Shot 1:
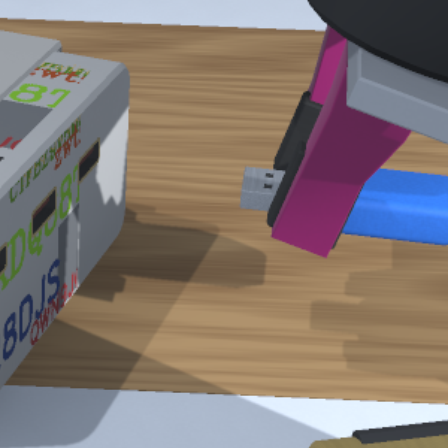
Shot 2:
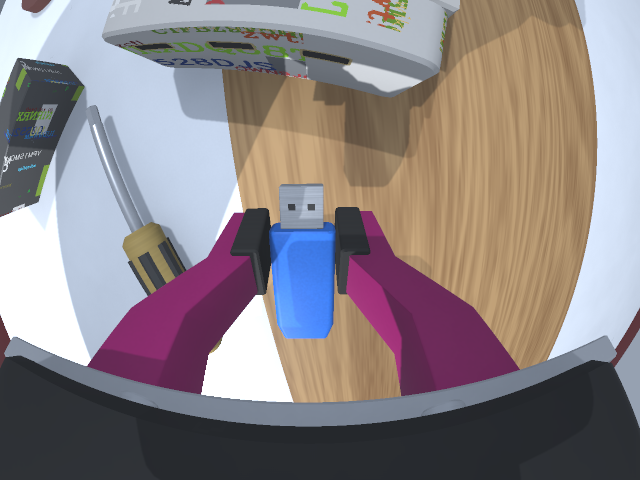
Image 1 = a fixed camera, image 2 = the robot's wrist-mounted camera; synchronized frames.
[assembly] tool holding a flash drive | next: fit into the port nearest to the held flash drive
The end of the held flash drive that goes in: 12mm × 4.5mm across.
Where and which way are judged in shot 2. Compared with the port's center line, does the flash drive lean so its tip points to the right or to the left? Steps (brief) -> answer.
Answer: Tip at [301, 184]
50 mm back along its center line: [305, 330]
If it were straight, that would be at [275, 329]
The difference has a component of 29.9 px to the right
At about 2.88 px/mm, that's 29.9 / 2.88 = 10.4 mm
Its rear end leans asin(10.4 / 50) = 12° that way, so its tip points to the left
=> Left
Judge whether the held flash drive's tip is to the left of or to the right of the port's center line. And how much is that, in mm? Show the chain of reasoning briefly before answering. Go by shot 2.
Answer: Tip at [301, 184], port at [325, 57]
Gap along the axis ≈ 36.4 mm
Pushed straight in, it lands at [328, 57]
Its miss has a component of 3.2 px to the right
Scale that way ≈ 3.75 px/mm
Offset = 3.2 / 3.75 = 0.9 mm
=> Right, 0.9 mm
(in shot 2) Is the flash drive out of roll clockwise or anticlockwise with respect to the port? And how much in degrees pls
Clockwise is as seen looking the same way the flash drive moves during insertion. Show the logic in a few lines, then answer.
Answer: Across its tip, its midline runs from [279, 185] to [323, 184]
Matched to the port, that would run from [279, 185] to [323, 184]
So it's rolled about 0°
=> 0°
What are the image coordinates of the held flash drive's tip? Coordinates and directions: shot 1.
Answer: [242, 186]
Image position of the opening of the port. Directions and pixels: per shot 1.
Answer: [88, 160]
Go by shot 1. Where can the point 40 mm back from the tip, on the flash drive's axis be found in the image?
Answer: [423, 207]
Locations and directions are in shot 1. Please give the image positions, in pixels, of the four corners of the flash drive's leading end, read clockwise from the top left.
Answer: [245, 165], [243, 183], [239, 208], [241, 190]
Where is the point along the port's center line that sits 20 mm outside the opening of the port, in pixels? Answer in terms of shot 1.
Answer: [171, 177]
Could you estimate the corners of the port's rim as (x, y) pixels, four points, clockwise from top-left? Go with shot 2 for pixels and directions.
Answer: [302, 49], [349, 59], [347, 64], [302, 55]
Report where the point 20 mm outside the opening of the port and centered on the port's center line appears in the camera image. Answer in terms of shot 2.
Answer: [310, 125]
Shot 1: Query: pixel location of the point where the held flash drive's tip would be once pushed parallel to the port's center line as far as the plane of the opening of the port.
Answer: [90, 157]
